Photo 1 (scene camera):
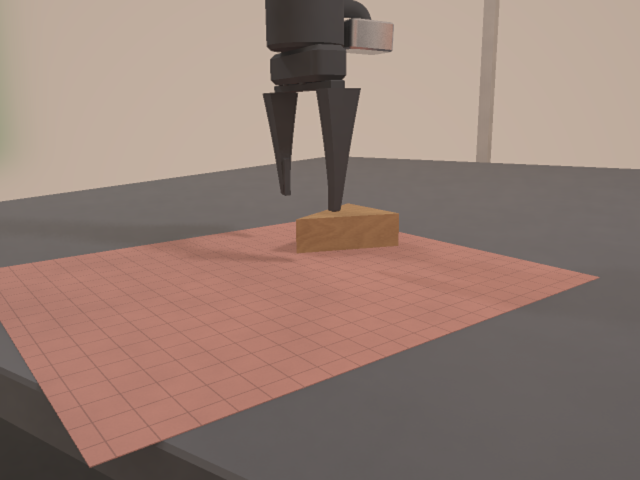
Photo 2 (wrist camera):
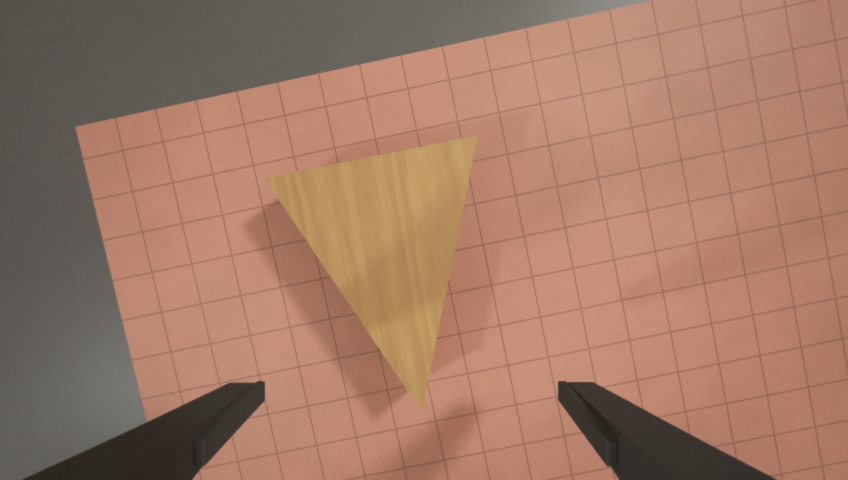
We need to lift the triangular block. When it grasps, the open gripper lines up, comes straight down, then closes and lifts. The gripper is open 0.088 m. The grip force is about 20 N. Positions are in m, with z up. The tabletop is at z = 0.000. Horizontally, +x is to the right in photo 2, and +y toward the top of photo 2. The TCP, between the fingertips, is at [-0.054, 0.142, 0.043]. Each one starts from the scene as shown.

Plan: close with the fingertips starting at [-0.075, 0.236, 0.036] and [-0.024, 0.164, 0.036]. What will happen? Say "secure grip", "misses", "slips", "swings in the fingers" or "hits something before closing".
misses

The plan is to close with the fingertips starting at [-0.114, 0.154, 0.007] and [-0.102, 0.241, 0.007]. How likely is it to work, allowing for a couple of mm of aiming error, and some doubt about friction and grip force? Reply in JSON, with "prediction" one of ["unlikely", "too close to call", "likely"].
{"prediction": "unlikely"}

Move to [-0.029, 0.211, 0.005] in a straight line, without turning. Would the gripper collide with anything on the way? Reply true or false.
true
